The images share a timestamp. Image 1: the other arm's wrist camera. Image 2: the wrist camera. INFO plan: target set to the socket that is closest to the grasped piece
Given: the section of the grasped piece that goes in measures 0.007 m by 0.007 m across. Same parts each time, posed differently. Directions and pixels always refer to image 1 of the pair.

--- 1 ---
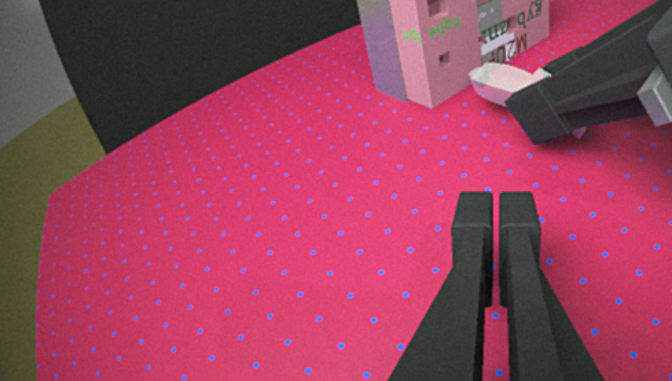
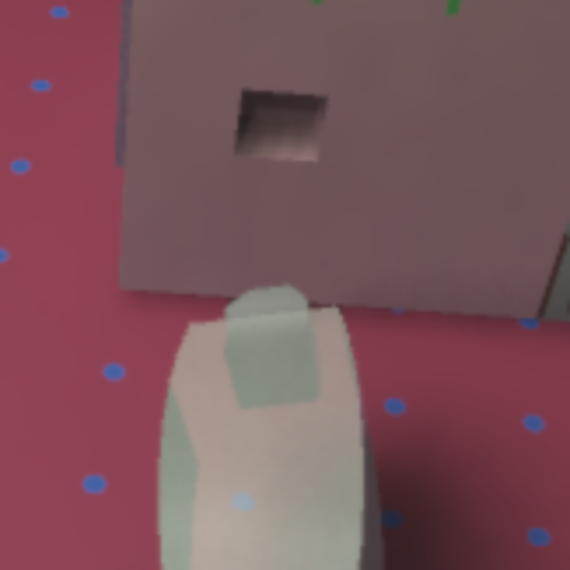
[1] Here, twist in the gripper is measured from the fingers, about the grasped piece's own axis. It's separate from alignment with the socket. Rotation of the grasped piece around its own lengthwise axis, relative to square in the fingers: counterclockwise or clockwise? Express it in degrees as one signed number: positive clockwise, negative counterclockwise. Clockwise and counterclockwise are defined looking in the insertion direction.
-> -10

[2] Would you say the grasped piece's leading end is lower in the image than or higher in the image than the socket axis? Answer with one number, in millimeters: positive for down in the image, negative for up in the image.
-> 3.5

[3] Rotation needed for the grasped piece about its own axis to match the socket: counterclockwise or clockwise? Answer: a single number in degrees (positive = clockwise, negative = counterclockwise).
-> 16

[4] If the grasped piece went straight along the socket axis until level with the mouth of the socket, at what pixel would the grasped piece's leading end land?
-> (445, 66)

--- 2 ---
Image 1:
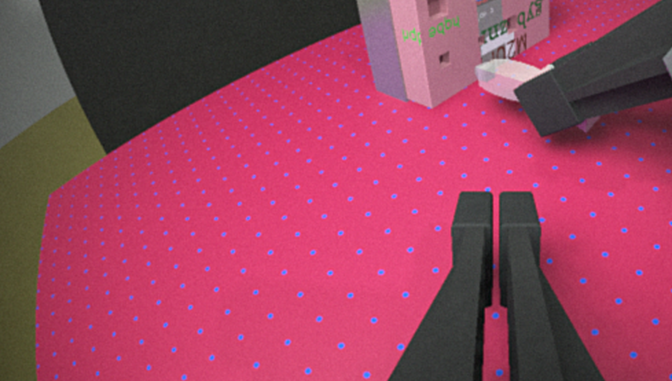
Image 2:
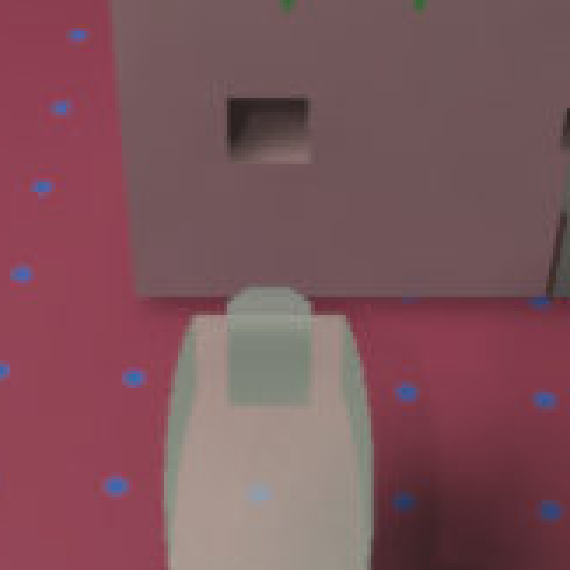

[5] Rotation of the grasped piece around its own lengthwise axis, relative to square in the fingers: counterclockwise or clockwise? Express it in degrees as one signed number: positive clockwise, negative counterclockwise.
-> 0

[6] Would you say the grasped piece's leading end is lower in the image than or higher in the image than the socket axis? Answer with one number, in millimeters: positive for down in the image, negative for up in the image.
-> 0.0

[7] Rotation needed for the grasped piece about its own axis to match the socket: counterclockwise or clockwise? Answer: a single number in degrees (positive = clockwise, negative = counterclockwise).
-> 0

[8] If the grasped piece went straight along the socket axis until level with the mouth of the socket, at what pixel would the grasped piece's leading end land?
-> (444, 60)

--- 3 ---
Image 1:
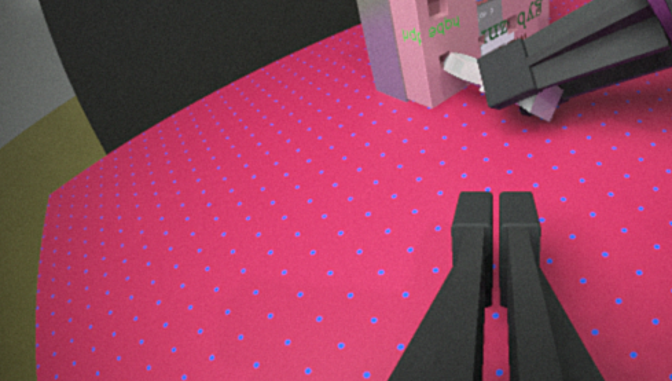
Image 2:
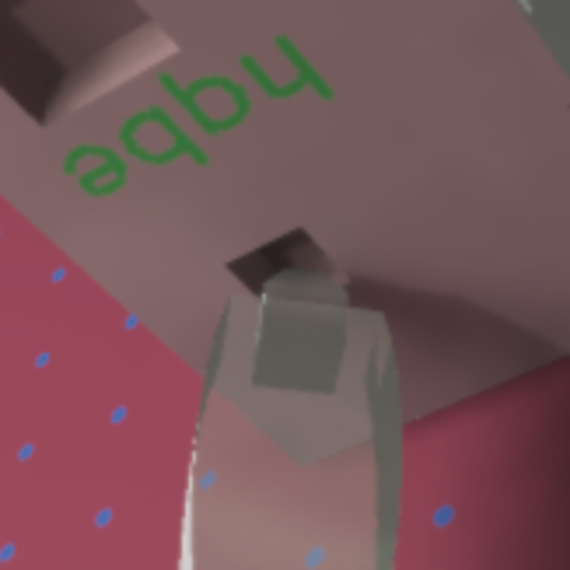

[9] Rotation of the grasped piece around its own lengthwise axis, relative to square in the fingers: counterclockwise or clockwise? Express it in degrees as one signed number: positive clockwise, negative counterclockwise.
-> 7

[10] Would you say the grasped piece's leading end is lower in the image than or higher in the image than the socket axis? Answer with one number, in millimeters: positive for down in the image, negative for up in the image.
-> 0.6

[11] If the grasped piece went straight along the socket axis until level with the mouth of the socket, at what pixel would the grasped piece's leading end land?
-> (446, 61)

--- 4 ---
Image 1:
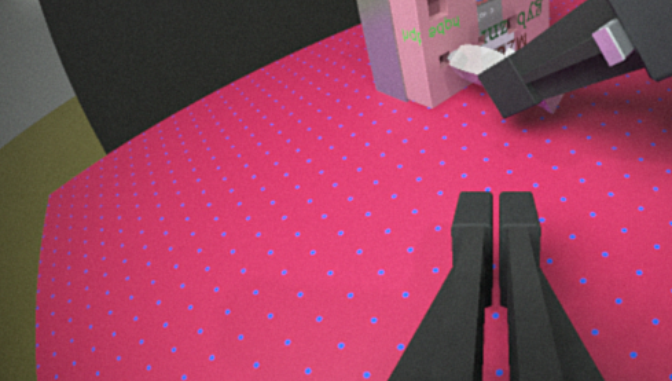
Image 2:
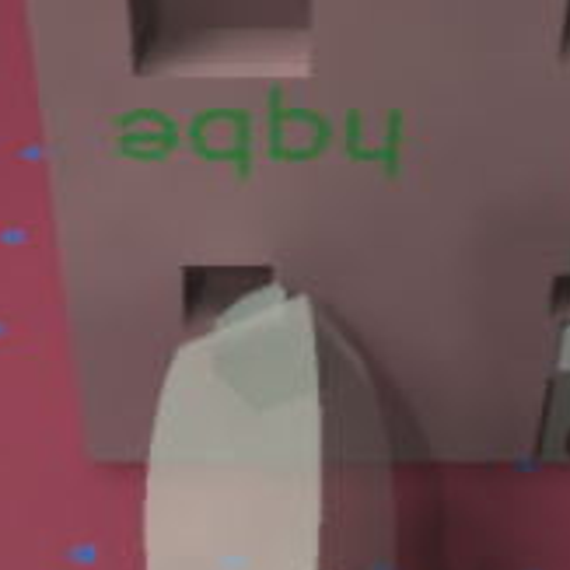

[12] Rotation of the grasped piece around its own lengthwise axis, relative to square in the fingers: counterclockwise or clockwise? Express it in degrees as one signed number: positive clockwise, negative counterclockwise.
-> -32

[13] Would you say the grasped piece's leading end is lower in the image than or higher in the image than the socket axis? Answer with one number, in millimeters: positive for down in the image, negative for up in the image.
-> -2.3

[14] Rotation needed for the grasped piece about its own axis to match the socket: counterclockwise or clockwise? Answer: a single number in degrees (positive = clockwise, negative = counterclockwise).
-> 32

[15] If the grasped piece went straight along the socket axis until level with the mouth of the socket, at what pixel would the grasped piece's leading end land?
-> (449, 57)

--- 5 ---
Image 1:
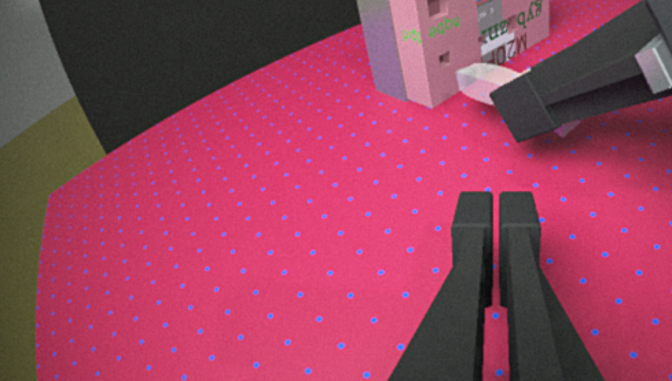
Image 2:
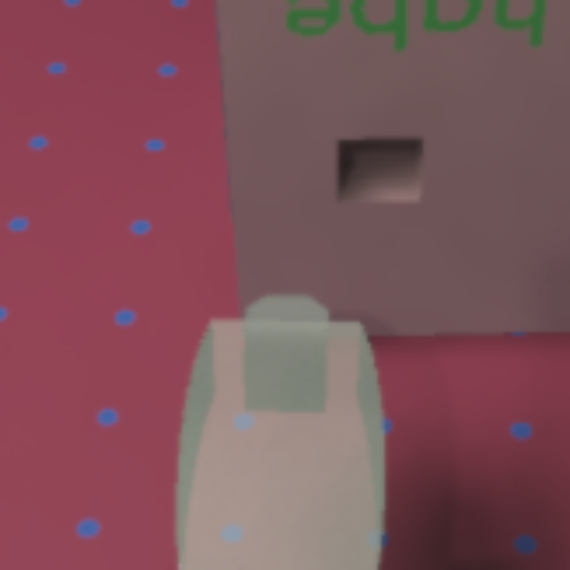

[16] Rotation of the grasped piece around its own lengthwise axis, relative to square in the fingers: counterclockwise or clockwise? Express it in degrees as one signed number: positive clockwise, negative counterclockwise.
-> 0

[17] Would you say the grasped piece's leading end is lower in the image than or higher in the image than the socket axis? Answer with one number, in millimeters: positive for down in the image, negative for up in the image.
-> 4.9

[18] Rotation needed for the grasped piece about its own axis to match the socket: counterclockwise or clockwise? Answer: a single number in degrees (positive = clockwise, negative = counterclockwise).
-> -2

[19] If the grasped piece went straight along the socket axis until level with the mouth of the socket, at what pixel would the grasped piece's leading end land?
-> (433, 66)

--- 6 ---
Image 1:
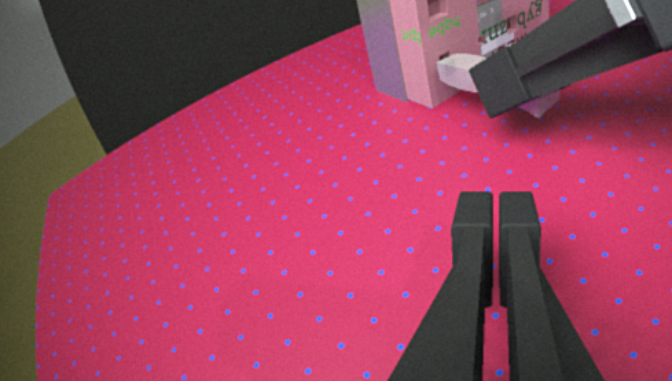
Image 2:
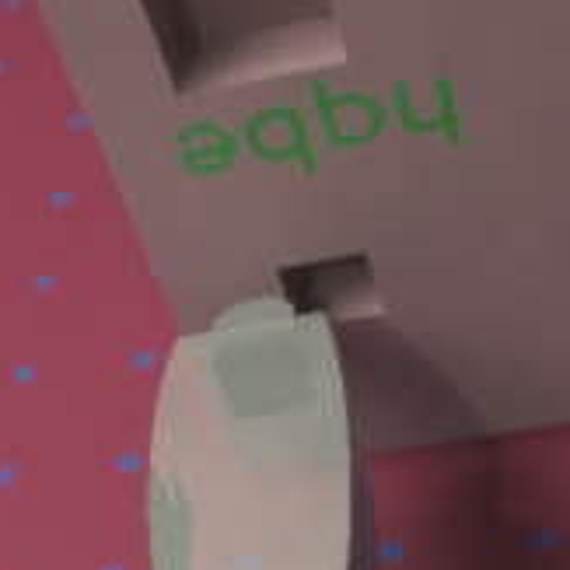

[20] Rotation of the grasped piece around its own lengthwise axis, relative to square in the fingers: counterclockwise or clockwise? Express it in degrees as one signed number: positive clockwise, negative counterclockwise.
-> -14

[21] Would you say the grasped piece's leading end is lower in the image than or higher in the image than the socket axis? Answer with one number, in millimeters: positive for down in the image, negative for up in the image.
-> 3.3

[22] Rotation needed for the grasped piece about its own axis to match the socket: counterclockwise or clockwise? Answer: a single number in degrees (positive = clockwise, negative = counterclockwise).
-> -1

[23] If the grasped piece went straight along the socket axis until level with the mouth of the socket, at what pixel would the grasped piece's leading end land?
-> (436, 64)
